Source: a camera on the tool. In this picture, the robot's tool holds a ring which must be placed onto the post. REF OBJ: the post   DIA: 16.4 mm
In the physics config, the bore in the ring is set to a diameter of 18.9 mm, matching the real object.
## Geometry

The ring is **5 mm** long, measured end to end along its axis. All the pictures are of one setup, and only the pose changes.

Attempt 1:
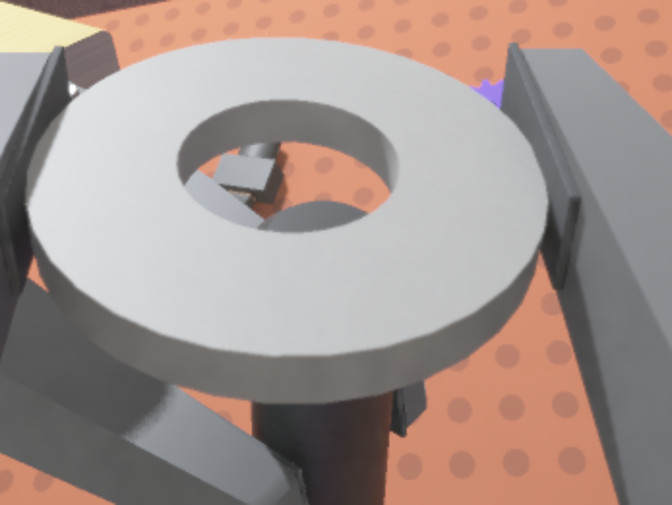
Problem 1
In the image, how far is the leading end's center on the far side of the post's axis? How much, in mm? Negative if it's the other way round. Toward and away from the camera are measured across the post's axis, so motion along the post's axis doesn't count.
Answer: -9.4
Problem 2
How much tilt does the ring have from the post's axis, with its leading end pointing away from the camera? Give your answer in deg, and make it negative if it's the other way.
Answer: -2

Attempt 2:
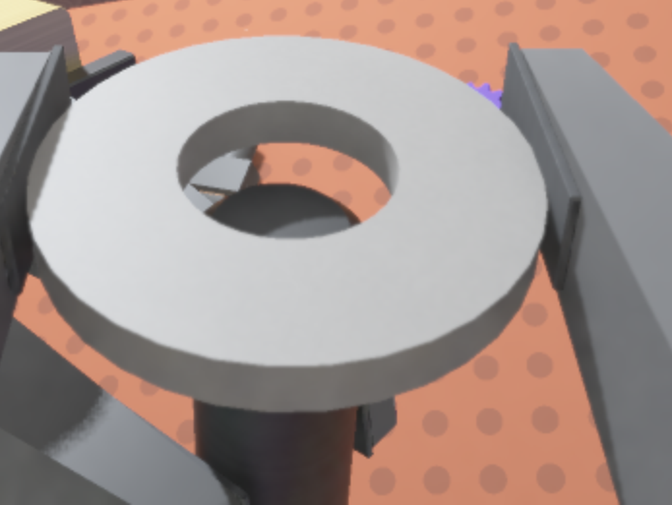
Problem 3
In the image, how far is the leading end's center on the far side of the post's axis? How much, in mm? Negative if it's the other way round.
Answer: 0.6
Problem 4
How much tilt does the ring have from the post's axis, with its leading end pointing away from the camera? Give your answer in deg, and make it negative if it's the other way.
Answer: 0

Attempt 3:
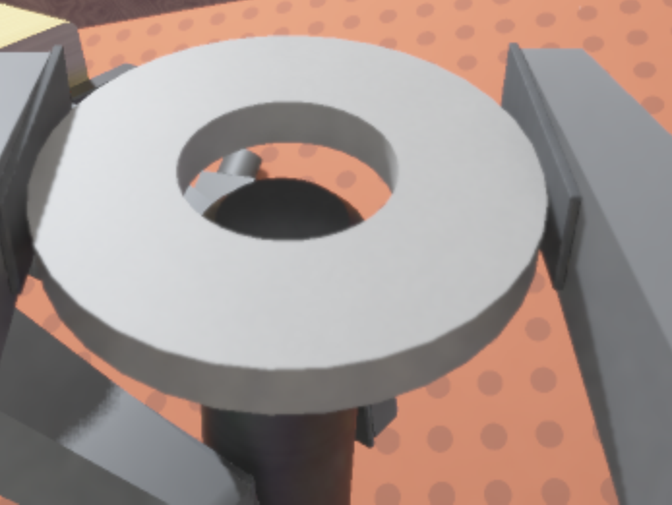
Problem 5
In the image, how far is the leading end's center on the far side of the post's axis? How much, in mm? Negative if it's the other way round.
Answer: -3.0
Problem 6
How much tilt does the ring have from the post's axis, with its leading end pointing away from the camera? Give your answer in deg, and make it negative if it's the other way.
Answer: 2
